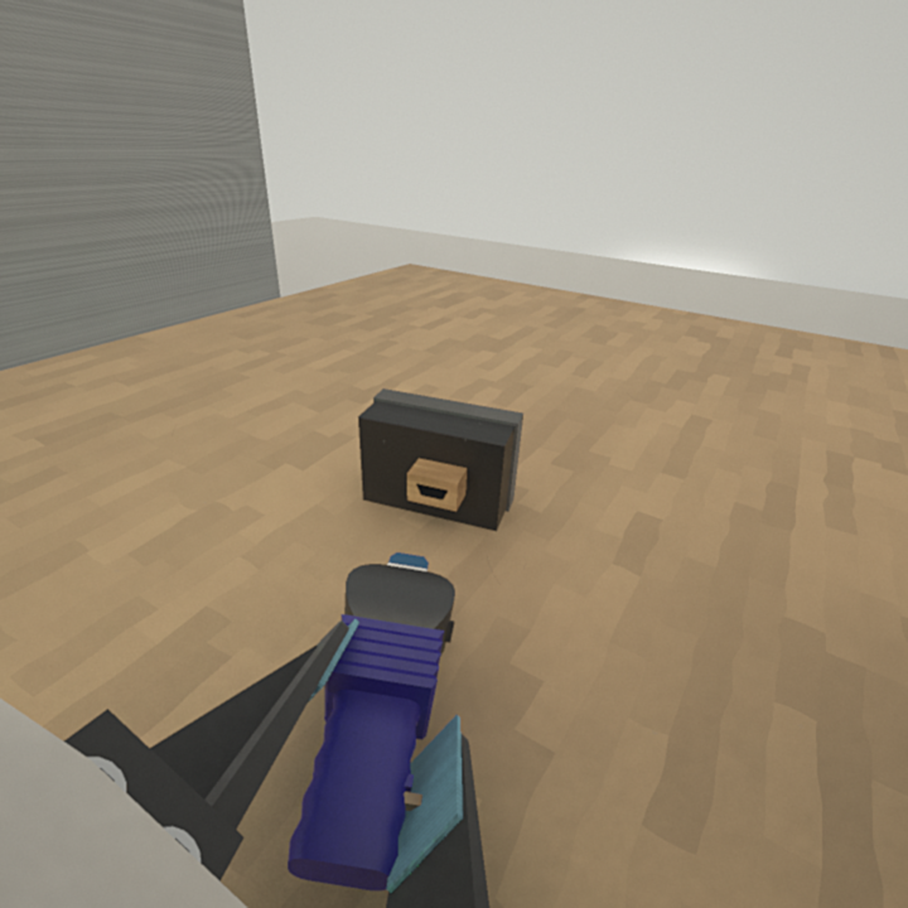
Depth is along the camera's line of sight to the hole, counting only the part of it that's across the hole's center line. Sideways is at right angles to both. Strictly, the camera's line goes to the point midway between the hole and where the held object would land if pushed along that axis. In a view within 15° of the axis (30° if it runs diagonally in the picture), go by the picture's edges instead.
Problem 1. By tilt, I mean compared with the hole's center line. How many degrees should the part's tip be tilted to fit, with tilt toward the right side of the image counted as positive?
12.8°
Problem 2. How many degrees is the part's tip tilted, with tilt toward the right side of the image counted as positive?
-12.8°
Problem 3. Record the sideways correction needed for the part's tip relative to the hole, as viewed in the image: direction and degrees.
Right, 12.8°
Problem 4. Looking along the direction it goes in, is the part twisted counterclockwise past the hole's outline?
No.
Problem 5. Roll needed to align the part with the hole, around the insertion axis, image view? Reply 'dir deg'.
ccw 6.1
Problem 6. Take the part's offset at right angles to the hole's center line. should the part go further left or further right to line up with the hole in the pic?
further left
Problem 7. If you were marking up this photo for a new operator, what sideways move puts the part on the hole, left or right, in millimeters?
Left, 5.2 mm
